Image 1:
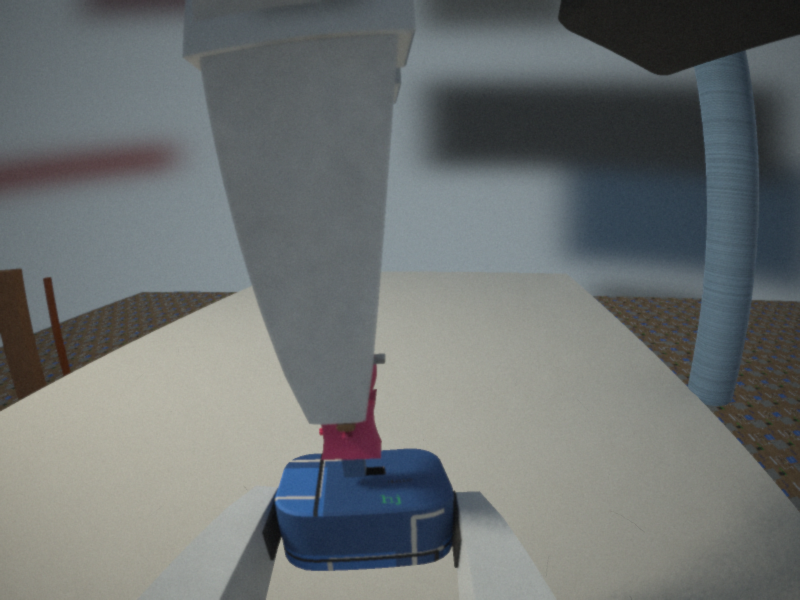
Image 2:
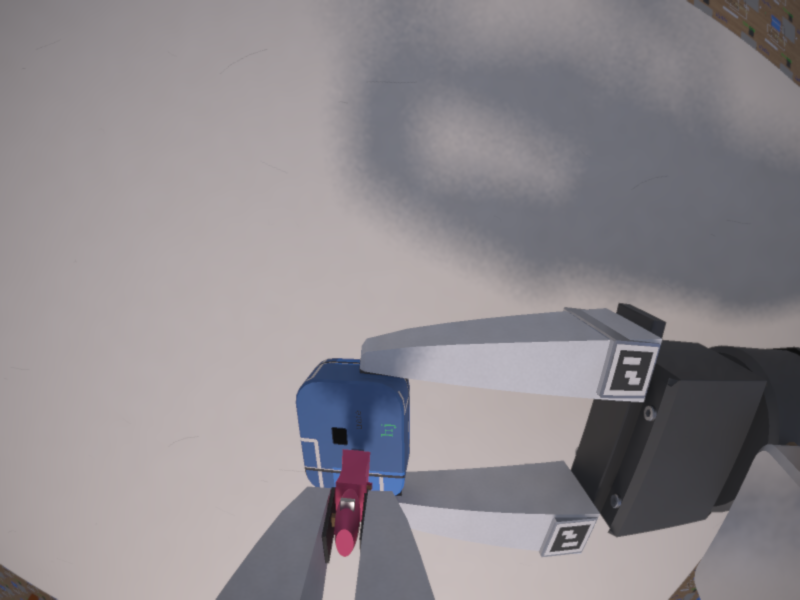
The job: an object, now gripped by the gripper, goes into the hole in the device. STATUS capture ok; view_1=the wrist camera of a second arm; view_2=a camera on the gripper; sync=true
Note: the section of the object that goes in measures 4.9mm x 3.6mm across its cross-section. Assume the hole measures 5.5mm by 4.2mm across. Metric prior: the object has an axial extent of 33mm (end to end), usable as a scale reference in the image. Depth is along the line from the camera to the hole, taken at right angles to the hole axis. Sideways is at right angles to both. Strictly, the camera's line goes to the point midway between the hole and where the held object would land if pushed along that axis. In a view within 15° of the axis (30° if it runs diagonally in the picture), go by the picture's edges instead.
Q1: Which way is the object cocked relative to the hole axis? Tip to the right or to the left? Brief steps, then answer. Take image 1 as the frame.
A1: Tip at (355, 473)
10 mm back along its center line: (350, 436)
If it were straight, that would be at (352, 433)
The difference has a component of 2.0 px to the left
At about 4.55 px/mm, that's 2.0 / 4.55 = 0.4 mm
Its rear end leans asin(0.4 / 10) = 2° that way, so its tip points to the right
So: right
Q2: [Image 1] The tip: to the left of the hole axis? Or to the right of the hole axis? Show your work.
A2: Tip at (355, 473), hole at (373, 471)
Gap along the axis ≈ 2.7 mm
Pushed straight in, it lands at (356, 483)
Its miss has a component of 18.0 px to the left
Scale that way ≈ 4.23 px/mm
Offset = 18.0 / 4.23 = 4.3 mm
So: left
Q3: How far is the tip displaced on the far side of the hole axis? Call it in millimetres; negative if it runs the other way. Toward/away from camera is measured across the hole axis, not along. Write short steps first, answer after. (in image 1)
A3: Image 1: tip at (355, 473), hole at (373, 471)
Image 2: tip at (357, 455), hole at (339, 436)
Let g be the gap along the axis, d the offset away from image 1's camera, and s the offset to the right in image 1
s ≈ -4.2 mm
In image 1 it looks -0.3 mm out along the axis: 0.88 g + 0.47 d + 0.01 s = -0.3
In image 2 it looks 6.8 mm across the axis (right is positive): -0.9 d - 0.43 s = 6.8
Solving: g = 2.7 mm, d = -5.5 mm
So: -5.5
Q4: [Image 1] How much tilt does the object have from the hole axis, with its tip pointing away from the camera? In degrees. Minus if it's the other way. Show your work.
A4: Tip at (355, 473)
10 mm back along its center line: (350, 436)
If it were straight, that would be at (352, 433)
The difference has a component of 2.0 px nearer to the camera
At about 1.78 px/mm, that's 2.0 / 1.78 = 1.1 mm
Its rear end leans asin(1.1 / 10) = 6° that way, so its tip points further from the camera
So: 6
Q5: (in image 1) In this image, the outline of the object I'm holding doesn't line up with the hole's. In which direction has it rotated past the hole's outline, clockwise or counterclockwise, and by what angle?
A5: Clockwise, 6°.
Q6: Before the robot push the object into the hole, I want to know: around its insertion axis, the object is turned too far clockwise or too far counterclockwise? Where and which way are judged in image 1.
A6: Too far clockwise
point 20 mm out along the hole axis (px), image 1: (368, 394)
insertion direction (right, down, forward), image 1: [0.03, 0.99, 0.11]
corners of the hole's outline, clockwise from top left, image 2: (331, 427), (346, 428), (347, 445), (333, 443)
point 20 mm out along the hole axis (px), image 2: (319, 478)
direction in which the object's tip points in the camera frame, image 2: [0.00, -0.30, 0.95]
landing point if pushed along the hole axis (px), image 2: (359, 450)
